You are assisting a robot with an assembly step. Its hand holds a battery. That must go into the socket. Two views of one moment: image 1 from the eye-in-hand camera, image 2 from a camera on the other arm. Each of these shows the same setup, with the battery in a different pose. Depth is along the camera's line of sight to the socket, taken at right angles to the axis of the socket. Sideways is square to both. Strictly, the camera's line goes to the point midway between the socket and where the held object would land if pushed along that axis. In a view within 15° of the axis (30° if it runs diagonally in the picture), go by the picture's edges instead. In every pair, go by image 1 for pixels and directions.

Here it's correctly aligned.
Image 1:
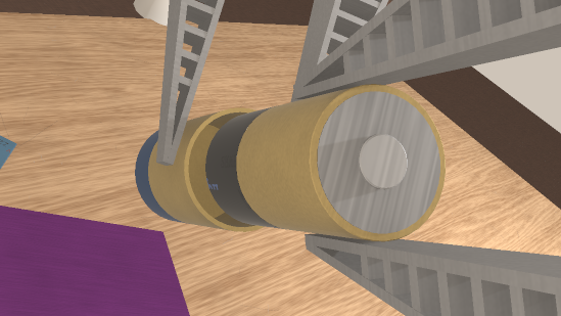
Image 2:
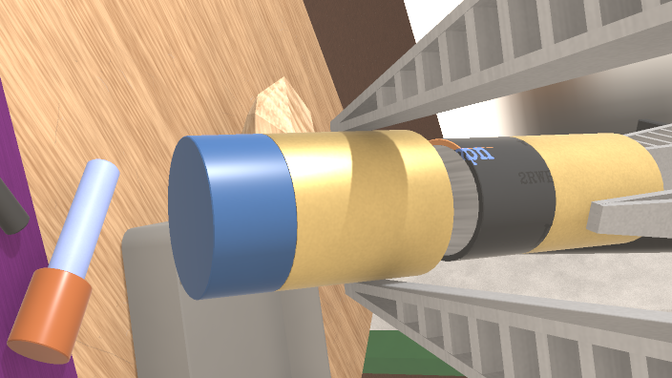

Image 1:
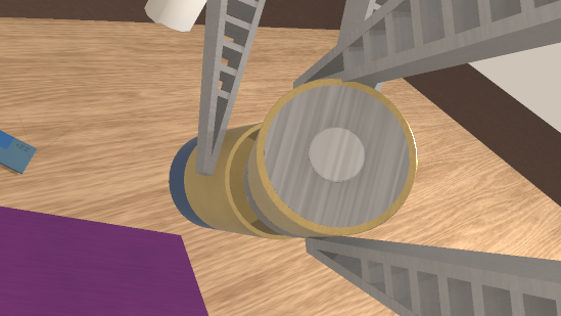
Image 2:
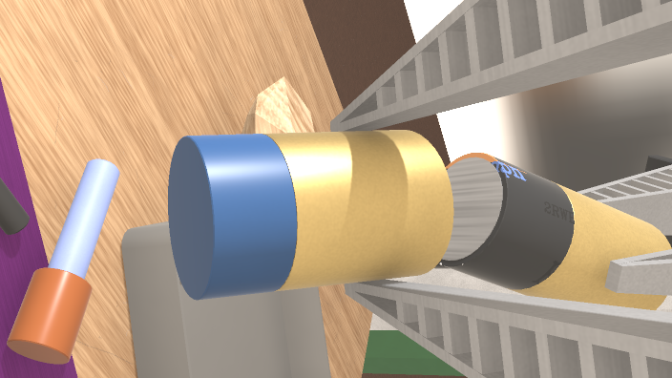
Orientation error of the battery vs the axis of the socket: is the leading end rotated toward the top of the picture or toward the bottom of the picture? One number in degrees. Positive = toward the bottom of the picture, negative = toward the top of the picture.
5
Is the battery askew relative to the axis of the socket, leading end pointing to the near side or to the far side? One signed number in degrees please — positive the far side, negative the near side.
21
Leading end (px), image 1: (299, 181)
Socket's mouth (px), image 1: (280, 179)
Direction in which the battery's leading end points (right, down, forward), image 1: [0.08, 0.21, 0.97]
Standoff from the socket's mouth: 18 mm

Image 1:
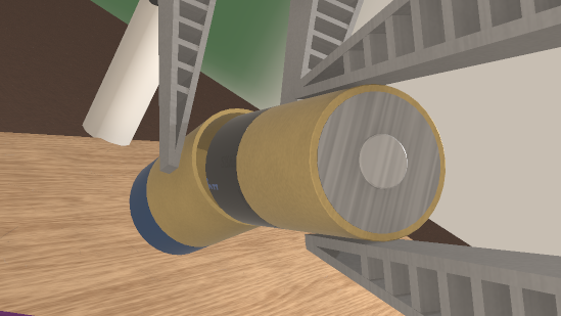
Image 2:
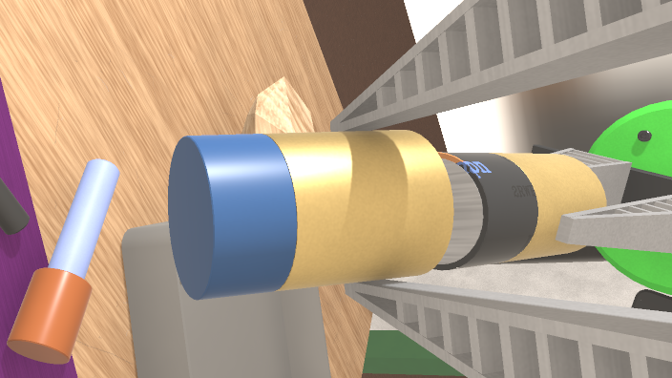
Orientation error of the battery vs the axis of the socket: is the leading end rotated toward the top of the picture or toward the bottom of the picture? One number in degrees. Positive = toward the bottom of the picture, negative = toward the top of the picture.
-10
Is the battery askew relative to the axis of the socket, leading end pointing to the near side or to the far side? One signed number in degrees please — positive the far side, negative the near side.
11
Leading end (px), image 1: (257, 168)
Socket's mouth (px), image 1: (247, 165)
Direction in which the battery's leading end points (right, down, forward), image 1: [-0.28, 0.13, 0.95]
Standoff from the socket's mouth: 14 mm

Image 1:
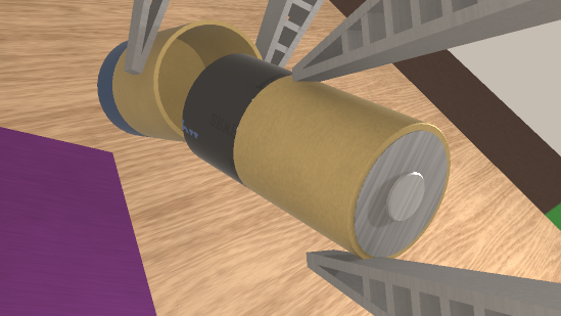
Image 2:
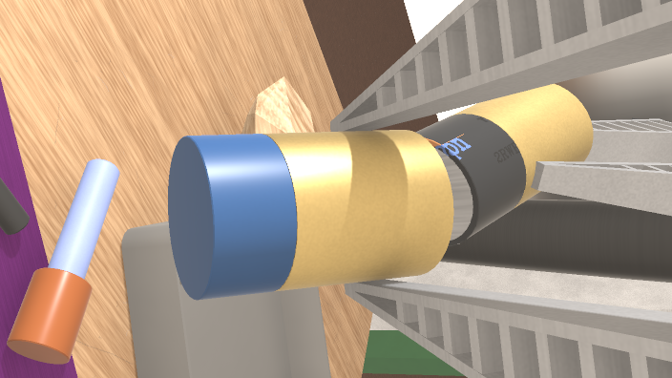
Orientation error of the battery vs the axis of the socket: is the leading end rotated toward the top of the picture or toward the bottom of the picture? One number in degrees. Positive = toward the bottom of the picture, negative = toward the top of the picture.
-18
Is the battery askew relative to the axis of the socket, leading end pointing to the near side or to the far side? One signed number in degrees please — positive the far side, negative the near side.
-12
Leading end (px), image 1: (228, 108)
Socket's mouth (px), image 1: (212, 82)
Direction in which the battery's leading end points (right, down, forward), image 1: [-0.54, -0.29, 0.79]
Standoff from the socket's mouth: 12 mm
